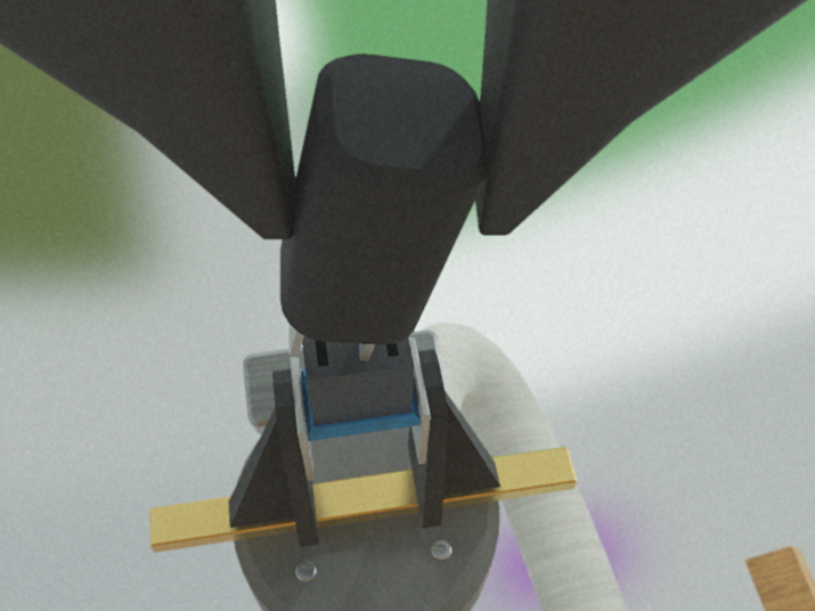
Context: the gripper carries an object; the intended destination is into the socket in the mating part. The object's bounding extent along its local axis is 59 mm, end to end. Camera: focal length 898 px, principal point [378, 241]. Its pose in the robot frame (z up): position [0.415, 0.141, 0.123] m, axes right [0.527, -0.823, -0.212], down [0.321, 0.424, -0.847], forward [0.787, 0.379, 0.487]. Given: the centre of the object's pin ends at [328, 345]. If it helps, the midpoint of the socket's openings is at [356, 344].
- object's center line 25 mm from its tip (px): [355, 263]
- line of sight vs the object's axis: 32.5°
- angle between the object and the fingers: 13.4°
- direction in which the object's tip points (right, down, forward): [-0.21, 0.60, 0.77]
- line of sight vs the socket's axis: 28.9°
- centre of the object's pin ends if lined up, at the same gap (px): [355, 340]
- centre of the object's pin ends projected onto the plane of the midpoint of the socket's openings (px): [328, 349]
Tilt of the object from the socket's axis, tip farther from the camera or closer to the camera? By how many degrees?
1.4° closer
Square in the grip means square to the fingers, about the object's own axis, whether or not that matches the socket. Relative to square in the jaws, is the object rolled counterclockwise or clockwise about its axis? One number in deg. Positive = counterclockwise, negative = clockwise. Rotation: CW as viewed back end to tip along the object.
3.5
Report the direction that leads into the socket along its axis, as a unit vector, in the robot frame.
[0.83, 0.55, -0.10]
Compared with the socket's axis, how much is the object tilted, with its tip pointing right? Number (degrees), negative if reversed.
-13.1
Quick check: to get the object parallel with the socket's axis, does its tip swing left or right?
right
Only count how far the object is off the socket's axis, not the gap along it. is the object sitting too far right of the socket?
no
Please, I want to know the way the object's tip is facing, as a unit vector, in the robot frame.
[0.69, 0.72, -0.09]
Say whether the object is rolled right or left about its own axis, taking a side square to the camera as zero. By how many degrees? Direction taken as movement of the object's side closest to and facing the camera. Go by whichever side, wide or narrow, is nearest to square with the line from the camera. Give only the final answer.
17.8° right
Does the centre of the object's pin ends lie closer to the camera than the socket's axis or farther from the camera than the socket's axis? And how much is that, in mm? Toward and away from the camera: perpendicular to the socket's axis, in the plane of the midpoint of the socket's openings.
0 mm
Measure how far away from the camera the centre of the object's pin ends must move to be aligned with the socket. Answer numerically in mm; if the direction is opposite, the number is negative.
0
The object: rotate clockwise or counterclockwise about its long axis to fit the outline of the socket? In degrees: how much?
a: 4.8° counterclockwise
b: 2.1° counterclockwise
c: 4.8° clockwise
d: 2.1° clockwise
a
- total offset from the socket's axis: 5 mm
